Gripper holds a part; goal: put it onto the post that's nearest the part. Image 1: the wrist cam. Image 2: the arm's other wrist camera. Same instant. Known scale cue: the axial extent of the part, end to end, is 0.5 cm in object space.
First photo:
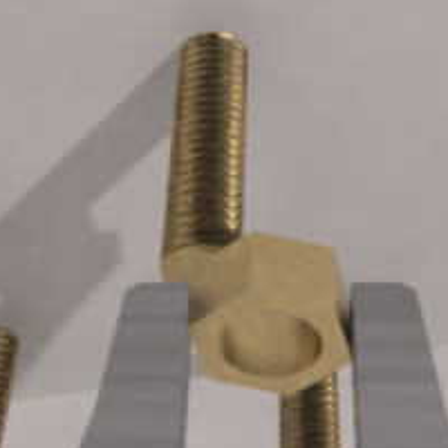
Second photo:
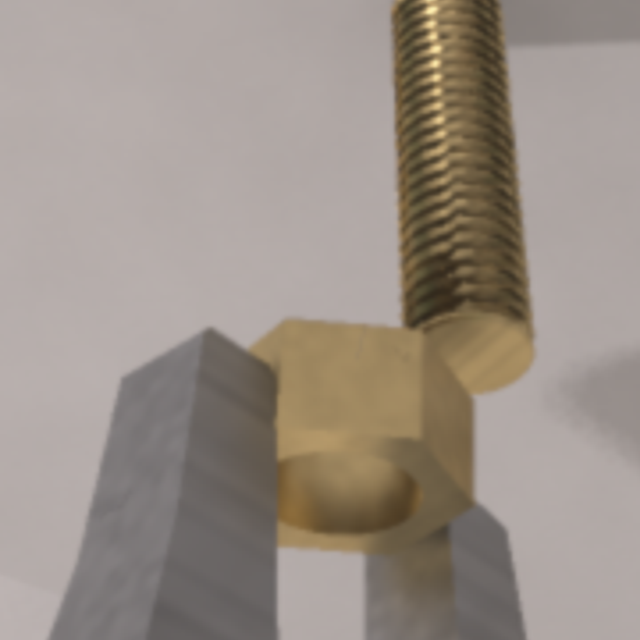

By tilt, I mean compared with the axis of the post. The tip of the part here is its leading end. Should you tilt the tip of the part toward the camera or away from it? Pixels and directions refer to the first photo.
toward
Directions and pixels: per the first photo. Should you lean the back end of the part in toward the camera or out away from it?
away
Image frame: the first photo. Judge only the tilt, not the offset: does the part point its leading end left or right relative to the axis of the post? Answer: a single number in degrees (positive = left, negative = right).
-2
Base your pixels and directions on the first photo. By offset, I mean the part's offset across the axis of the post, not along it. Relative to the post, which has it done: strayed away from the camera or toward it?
toward
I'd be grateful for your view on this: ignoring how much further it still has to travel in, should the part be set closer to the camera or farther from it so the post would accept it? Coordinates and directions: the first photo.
farther
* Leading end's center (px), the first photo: (272,281)
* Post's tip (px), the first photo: (200,273)
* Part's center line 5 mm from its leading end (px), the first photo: (270,343)
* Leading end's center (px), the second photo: (343,382)
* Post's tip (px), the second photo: (469,358)
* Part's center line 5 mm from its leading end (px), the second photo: (337,492)
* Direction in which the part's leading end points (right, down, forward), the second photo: [0.04, -0.70, 0.71]
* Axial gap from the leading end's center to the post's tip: 2.6 mm
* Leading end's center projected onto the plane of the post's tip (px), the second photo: (342,331)
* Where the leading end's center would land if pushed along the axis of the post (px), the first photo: (272,249)
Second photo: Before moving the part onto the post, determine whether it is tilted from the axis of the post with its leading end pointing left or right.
Right
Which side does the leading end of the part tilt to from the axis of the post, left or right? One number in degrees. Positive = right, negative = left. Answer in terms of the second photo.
3
